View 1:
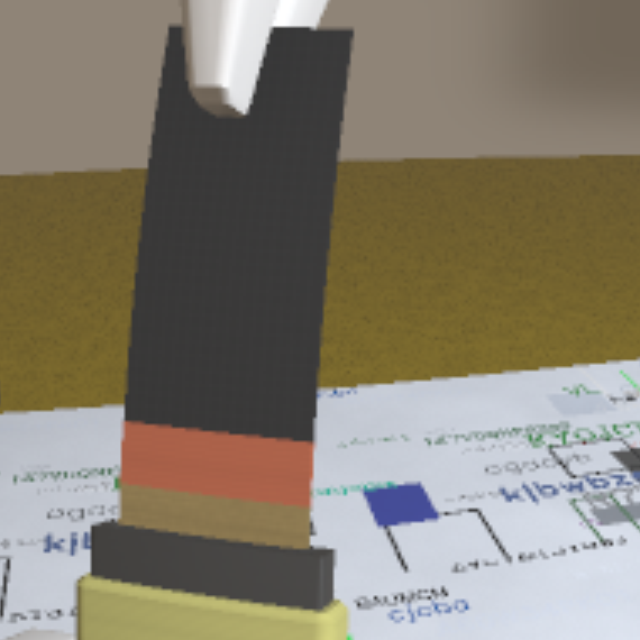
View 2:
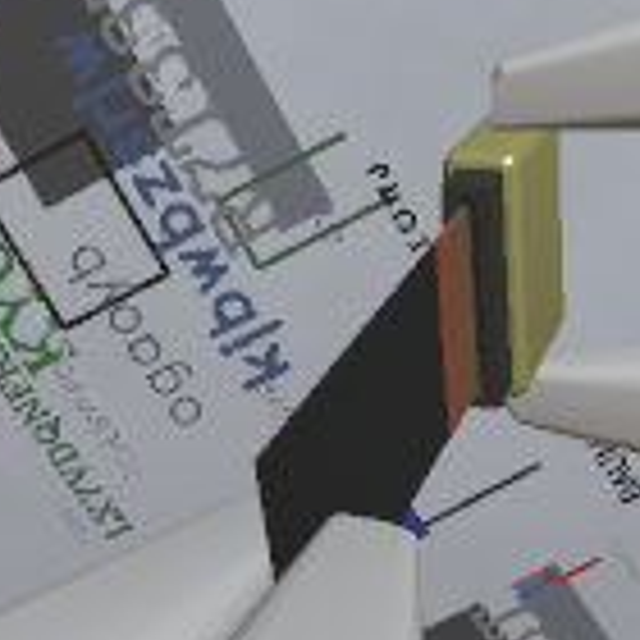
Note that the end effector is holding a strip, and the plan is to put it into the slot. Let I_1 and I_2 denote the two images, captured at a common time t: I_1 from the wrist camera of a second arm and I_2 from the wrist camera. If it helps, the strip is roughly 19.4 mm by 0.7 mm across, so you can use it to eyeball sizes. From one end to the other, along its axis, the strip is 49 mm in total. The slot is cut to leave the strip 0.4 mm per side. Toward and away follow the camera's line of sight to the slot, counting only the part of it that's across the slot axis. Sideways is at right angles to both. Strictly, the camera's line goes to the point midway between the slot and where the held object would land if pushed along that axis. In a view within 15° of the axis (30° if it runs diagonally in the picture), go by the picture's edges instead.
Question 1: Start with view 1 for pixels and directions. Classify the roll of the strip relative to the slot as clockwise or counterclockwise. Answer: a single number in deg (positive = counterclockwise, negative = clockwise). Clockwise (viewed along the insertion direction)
0

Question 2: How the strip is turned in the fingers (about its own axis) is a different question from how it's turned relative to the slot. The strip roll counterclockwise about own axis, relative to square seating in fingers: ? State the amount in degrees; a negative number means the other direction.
3
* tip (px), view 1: (210, 536)
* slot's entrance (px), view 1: (210, 538)
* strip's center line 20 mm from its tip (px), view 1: (223, 325)
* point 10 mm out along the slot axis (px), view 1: (215, 433)
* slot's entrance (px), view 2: (470, 300)
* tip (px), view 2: (470, 301)
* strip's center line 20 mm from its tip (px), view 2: (406, 393)
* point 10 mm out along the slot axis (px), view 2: (440, 343)
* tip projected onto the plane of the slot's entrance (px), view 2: (470, 300)
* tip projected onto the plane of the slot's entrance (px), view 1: (210, 538)
